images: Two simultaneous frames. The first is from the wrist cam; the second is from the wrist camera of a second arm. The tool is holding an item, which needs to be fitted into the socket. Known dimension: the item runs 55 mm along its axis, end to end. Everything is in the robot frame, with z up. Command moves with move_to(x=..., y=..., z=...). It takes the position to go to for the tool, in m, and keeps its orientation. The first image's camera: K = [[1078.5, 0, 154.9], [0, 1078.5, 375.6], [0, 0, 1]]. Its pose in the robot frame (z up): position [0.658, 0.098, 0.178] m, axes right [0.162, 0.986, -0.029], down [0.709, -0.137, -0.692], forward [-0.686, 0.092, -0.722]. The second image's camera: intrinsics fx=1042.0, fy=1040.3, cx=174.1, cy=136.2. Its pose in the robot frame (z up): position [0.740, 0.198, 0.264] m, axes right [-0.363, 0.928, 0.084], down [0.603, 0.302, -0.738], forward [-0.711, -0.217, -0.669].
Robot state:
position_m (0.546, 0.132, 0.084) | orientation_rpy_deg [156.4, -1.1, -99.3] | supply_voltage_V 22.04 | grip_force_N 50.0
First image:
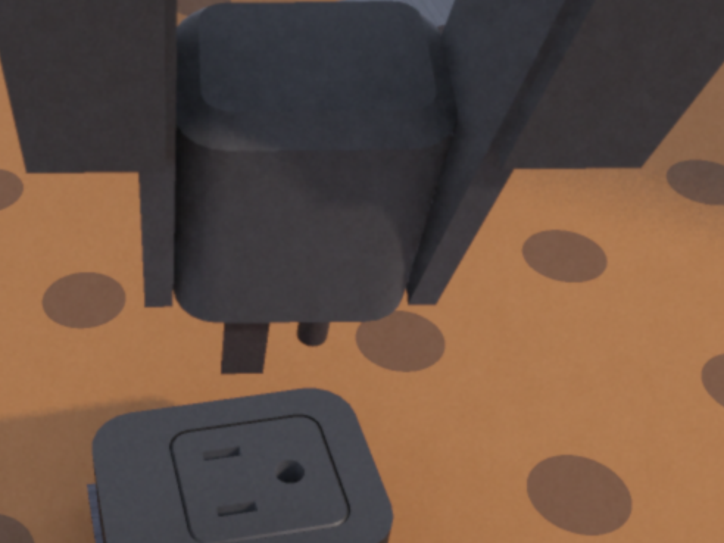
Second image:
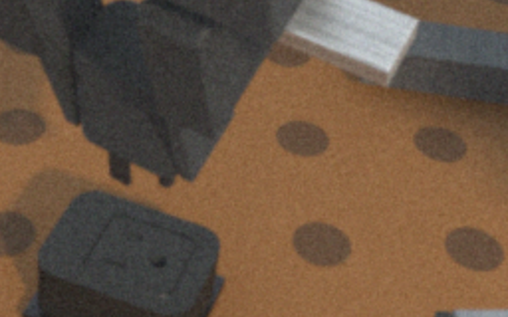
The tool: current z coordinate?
0.084
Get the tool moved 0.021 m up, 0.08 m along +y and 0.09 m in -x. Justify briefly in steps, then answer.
Now at (0.546, 0.132, 0.084)
Move by (-0.090, 0.080, 0.021)
x: 0.546 - 0.090 = 0.456
y: 0.132 + 0.080 = 0.212
z: 0.084 + 0.021 = 0.105
So: move_to(x=0.456, y=0.212, z=0.105)
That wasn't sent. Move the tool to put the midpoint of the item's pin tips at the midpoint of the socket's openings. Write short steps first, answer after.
Now at (0.546, 0.132, 0.084)
Move by (-0.001, -0.001, -0.036)
x: 0.546 - 0.001 = 0.545
y: 0.132 - 0.001 = 0.131
z: 0.084 - 0.036 = 0.048
So: move_to(x=0.545, y=0.131, z=0.048)
